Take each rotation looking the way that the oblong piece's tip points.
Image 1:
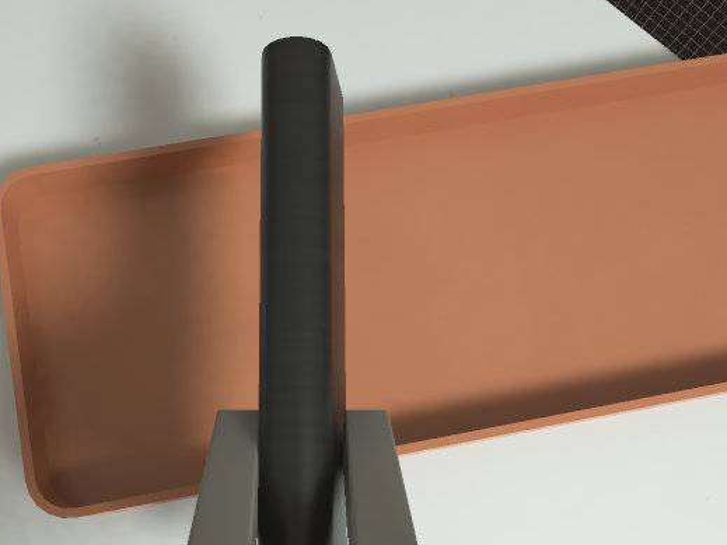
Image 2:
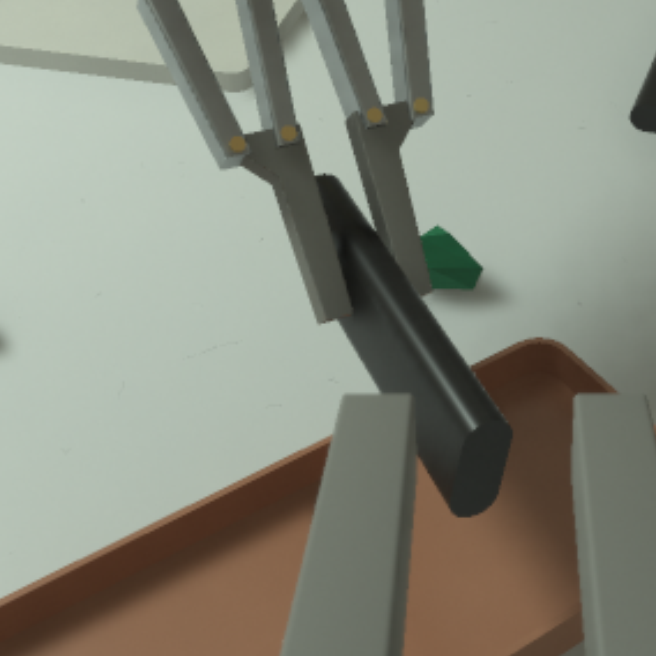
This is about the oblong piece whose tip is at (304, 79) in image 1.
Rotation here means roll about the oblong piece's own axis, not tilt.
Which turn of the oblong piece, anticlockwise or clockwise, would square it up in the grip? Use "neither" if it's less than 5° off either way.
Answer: Clockwise
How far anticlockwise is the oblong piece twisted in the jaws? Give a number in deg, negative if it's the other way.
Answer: 10
